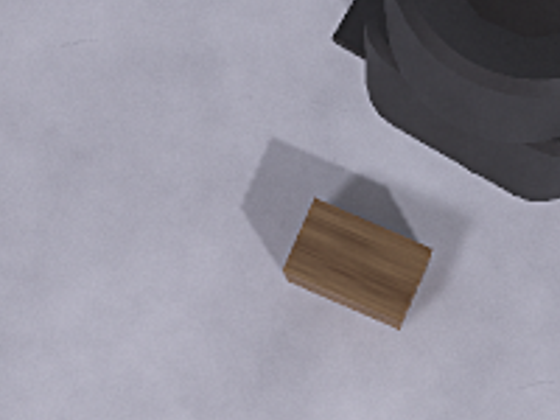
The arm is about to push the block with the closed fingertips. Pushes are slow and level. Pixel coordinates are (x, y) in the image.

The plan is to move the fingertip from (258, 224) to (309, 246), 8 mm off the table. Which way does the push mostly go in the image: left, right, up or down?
right

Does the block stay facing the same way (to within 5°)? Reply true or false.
true
